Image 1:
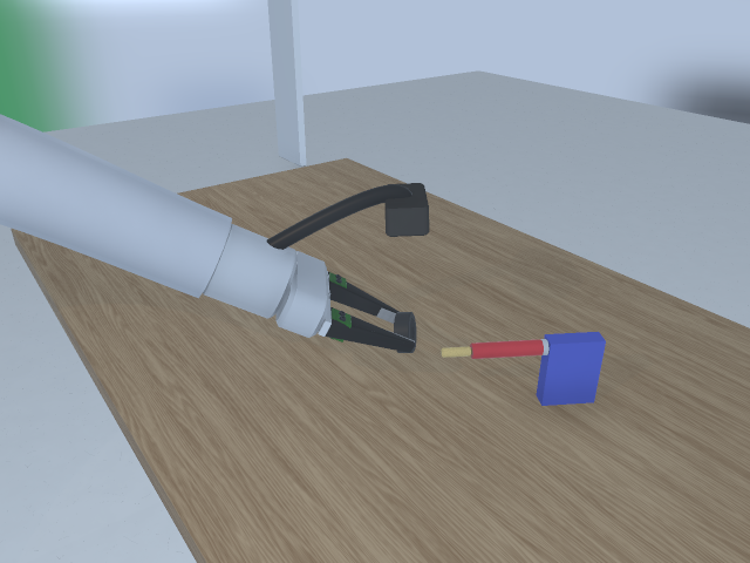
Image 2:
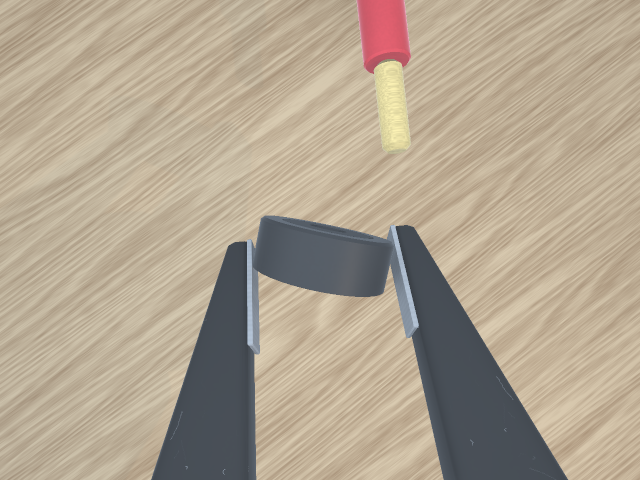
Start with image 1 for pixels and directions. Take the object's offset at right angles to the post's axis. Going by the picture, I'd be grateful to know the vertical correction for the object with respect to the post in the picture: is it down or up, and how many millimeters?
Down, 19.2 mm
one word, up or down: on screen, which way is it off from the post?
up
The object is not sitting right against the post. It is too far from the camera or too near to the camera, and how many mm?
Too far from the camera, by 15.2 mm.
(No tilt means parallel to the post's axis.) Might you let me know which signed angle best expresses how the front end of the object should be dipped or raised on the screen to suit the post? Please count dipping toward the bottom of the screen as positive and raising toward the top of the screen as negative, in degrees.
-2°
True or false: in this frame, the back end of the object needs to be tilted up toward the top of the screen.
False
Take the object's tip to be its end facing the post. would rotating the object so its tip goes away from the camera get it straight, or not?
yes
